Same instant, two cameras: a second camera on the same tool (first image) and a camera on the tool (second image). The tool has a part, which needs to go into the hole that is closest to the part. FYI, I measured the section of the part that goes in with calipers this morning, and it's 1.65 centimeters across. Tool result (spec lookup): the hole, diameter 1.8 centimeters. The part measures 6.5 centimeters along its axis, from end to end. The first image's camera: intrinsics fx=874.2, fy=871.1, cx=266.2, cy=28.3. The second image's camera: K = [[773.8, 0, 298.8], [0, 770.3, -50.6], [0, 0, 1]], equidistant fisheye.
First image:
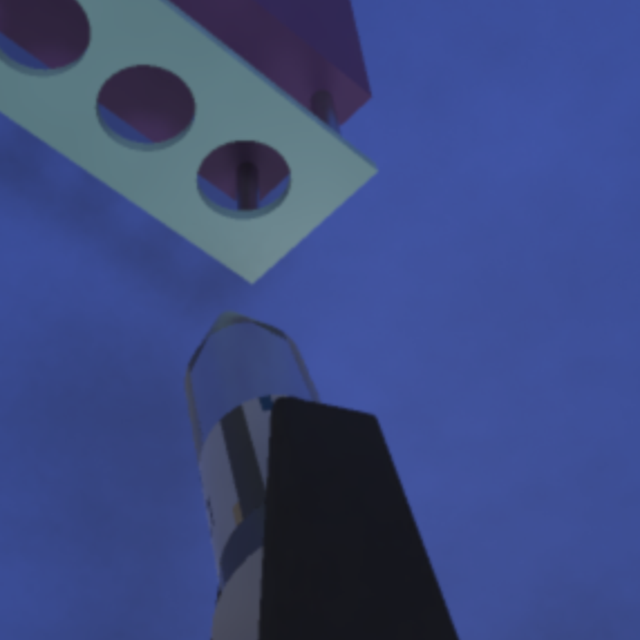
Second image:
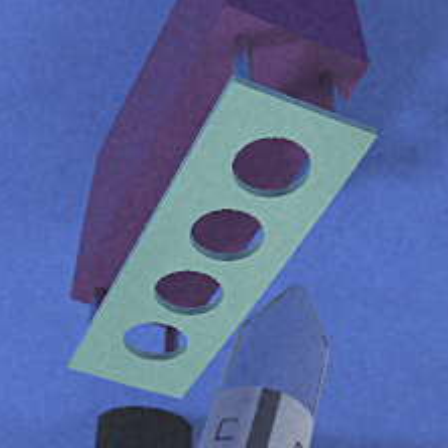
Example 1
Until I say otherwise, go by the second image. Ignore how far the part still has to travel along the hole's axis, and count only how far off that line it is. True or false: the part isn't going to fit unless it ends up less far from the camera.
True
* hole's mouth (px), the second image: (271, 168)
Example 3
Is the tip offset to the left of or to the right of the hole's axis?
right
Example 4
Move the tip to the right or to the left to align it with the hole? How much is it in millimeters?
2.5 mm left
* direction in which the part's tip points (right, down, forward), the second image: [0.18, -0.31, 0.93]
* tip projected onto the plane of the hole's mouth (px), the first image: (227, 189)
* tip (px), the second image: (297, 291)
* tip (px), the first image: (228, 323)
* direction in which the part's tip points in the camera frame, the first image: [-0.19, -0.18, 0.96]
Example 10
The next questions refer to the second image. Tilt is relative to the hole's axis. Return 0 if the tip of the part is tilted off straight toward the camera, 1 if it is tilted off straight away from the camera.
1
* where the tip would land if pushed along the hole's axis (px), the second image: (283, 176)
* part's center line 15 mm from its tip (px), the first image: (245, 378)
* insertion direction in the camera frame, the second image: [-0.09, -0.40, 0.91]
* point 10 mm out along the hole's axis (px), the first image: (245, 212)
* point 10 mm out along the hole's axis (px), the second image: (274, 197)
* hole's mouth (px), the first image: (244, 180)
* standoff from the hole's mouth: 35.2 mm
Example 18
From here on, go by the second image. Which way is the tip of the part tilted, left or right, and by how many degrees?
Right, 15 degrees
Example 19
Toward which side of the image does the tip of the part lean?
Right
